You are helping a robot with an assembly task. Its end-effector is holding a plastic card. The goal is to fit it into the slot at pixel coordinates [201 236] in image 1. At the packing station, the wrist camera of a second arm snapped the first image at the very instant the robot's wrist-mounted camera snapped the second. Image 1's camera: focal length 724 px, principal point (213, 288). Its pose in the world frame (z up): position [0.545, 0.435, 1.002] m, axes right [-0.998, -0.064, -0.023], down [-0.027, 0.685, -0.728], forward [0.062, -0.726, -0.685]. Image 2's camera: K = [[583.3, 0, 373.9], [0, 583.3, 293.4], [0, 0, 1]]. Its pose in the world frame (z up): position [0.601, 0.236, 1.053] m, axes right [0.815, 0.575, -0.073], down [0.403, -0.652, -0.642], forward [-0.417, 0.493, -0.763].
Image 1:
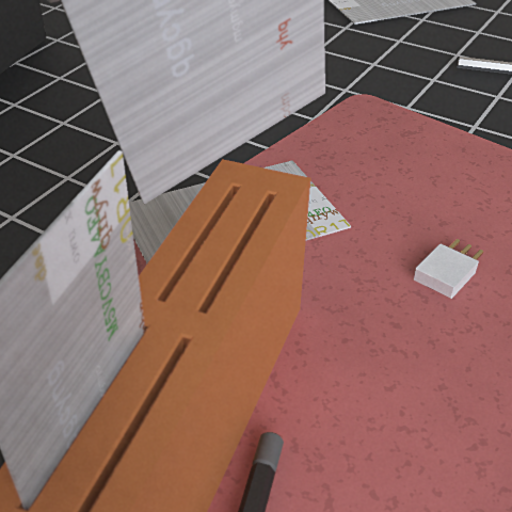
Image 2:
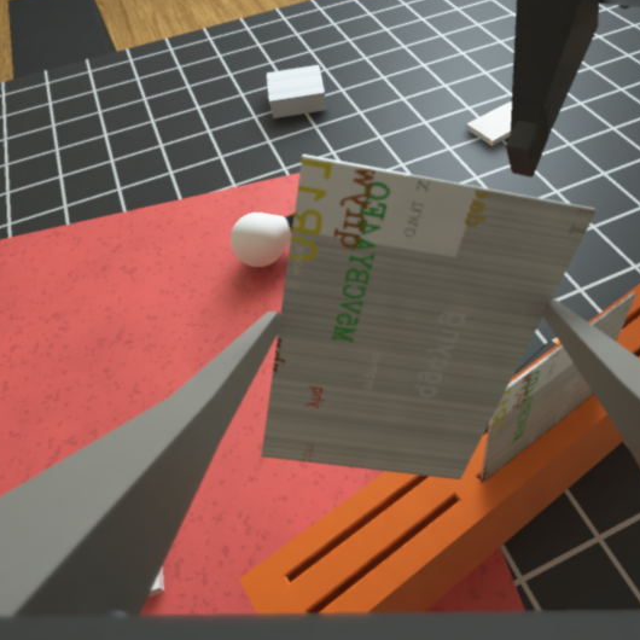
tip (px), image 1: (236, 146)
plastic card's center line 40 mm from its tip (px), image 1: (211, 17)
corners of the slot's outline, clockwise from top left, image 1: (232, 184), (239, 185), (164, 299), (157, 297)
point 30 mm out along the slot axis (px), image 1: (197, 147)
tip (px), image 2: (362, 467)
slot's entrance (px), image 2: (386, 553)
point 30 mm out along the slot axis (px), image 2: (380, 518)
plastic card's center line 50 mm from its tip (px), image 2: (406, 331)
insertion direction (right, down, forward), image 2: [0.07, 0.64, 0.76]
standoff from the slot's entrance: 35 mm
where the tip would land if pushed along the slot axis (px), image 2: (372, 513)
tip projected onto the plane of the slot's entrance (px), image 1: (236, 254)

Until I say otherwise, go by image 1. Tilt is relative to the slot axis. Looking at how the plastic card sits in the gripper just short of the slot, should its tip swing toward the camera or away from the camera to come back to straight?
Its tip should swing 18° toward the camera.

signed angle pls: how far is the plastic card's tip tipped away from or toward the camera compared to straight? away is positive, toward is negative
+18°

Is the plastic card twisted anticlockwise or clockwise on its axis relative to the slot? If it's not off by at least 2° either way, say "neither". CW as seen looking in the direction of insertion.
clockwise

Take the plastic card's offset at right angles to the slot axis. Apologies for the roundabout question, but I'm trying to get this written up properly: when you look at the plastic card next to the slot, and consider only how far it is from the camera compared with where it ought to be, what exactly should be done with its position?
Move it farther from the camera

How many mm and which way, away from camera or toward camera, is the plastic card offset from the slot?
8 mm toward the camera.

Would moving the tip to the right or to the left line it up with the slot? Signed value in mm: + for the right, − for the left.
-10

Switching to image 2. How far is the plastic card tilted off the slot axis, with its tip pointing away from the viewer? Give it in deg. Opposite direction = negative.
-8
